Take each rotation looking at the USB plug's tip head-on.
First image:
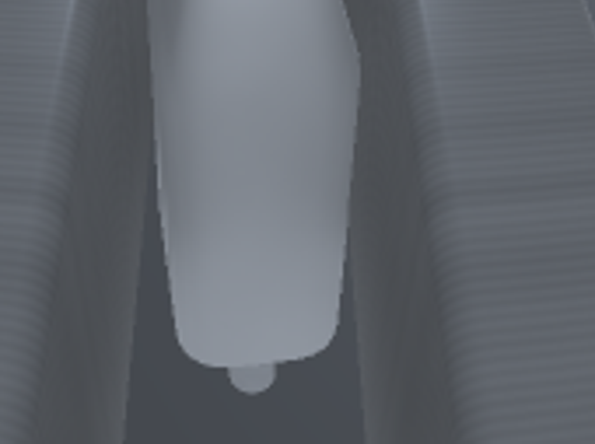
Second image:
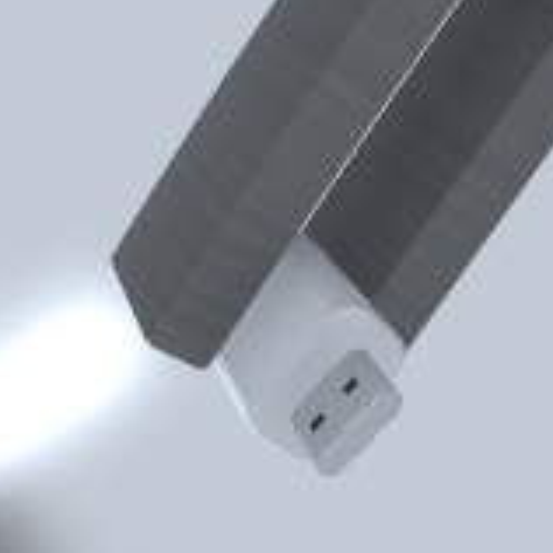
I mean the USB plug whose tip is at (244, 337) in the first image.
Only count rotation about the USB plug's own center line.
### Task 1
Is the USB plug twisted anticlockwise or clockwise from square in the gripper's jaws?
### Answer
Clockwise

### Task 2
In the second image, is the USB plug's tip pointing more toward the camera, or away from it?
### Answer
Toward
